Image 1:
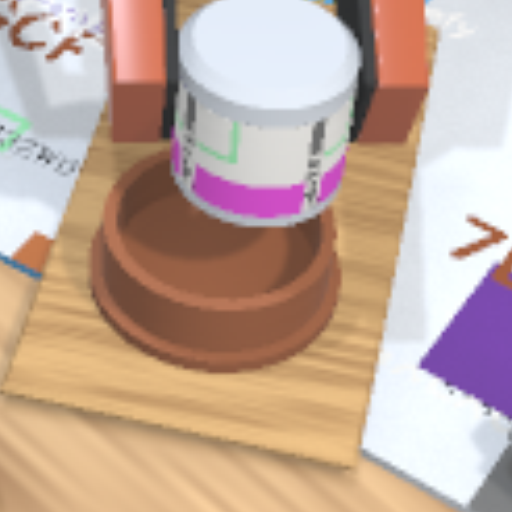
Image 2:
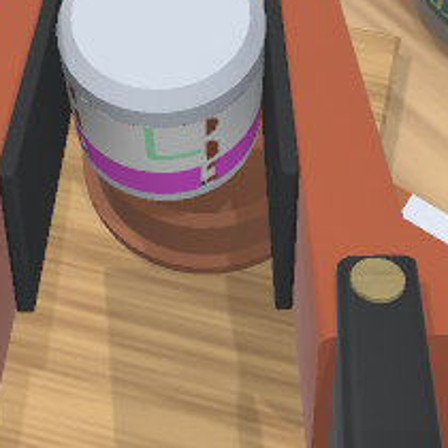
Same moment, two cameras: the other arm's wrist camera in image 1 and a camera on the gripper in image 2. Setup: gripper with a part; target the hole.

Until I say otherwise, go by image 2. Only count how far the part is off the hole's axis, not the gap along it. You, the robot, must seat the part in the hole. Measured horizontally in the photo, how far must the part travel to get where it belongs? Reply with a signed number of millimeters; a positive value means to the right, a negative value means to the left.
+5.8 mm
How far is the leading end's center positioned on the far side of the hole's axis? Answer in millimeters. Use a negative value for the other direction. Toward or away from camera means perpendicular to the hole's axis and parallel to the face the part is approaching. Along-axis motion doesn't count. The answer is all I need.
-4.1
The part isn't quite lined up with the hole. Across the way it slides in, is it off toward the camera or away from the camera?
toward
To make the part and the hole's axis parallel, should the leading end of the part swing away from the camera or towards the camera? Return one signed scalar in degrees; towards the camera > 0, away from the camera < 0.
0
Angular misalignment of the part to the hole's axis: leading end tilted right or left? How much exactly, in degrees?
1 deg left
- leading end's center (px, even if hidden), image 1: [256, 175]
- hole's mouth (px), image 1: [220, 222]
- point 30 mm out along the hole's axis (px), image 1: [235, 76]
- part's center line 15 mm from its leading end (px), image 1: [263, 103]
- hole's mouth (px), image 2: [207, 116]
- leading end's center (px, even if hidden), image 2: [169, 123]
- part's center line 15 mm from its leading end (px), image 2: [164, 67]
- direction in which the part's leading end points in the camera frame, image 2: [-0.01, 0.61, 0.79]
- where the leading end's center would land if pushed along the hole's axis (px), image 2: [171, 142]
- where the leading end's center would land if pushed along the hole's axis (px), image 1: [252, 202]
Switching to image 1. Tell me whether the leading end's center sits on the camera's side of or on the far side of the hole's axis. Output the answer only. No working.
far side
